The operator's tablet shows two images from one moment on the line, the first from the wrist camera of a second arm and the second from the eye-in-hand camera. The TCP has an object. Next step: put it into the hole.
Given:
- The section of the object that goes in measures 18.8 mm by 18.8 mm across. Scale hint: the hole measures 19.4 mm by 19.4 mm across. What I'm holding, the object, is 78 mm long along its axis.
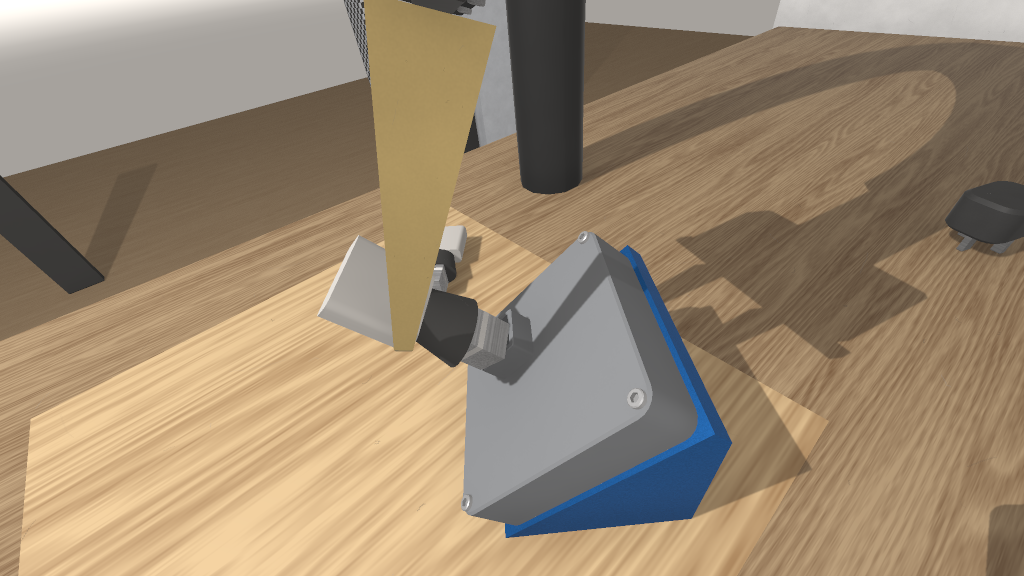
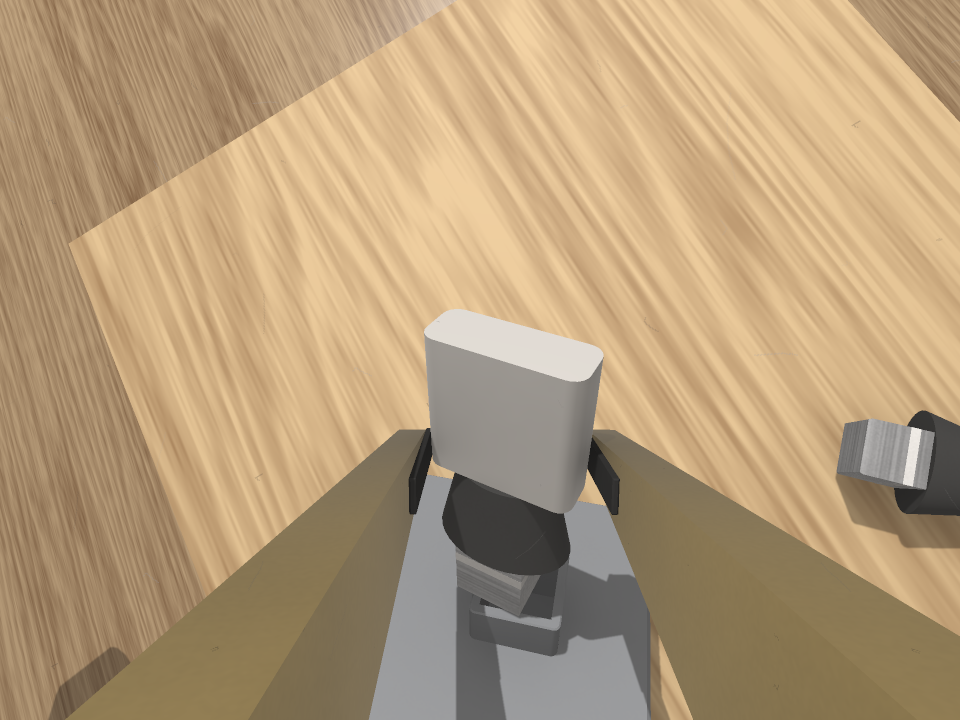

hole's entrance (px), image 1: (496, 339)
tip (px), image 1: (495, 347)
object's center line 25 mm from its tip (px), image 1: (452, 327)
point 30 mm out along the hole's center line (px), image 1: (444, 314)
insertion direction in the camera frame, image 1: [0.77, 0.44, 0.46]
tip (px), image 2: (503, 575)
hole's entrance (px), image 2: (521, 580)
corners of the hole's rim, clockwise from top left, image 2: (494, 545), (560, 558), (551, 619), (479, 604)
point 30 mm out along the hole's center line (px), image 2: (525, 507)
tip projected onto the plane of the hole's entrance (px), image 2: (503, 576)
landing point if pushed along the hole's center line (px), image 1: (496, 347)
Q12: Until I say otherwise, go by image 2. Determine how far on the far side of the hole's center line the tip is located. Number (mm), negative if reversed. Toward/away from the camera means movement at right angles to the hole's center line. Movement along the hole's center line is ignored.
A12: 1.0
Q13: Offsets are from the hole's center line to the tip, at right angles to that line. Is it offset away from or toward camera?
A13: Away
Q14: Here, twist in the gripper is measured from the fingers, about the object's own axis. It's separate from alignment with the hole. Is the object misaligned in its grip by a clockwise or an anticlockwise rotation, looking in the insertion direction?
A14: Clockwise
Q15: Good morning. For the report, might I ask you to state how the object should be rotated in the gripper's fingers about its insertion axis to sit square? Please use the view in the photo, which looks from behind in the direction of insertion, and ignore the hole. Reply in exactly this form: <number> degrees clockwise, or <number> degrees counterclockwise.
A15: 29 degrees counterclockwise
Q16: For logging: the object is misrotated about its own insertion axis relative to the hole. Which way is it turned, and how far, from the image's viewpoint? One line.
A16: clockwise 16 degrees
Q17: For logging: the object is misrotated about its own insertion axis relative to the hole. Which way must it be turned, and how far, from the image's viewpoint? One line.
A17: counterclockwise 16 degrees
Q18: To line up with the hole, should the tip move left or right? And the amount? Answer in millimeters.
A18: 5.1 mm right
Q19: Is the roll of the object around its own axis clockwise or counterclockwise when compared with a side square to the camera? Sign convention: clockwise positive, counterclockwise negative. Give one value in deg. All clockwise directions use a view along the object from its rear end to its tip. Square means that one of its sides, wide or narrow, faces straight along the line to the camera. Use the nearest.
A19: 25
